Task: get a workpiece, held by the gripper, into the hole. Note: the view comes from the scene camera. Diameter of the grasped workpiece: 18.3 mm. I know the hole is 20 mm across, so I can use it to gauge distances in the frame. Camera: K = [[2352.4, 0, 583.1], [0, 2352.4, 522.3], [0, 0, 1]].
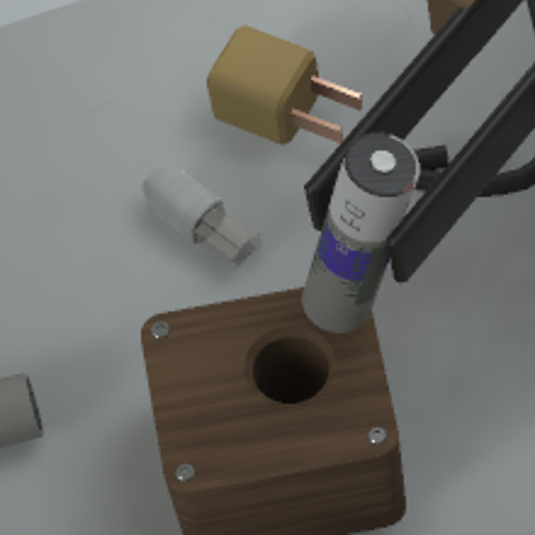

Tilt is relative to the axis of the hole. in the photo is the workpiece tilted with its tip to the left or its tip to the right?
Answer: left
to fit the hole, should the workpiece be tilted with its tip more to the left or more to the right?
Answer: right
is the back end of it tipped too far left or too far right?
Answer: right
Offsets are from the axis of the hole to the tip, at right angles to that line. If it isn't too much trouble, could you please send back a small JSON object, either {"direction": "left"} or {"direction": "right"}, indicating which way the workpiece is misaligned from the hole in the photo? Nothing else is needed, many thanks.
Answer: {"direction": "right"}
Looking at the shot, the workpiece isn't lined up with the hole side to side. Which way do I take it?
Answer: Left
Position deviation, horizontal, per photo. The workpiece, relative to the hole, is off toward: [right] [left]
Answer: Right
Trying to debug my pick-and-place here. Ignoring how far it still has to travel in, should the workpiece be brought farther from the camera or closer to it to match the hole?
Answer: Closer
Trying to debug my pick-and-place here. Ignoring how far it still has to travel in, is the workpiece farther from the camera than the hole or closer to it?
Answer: Farther
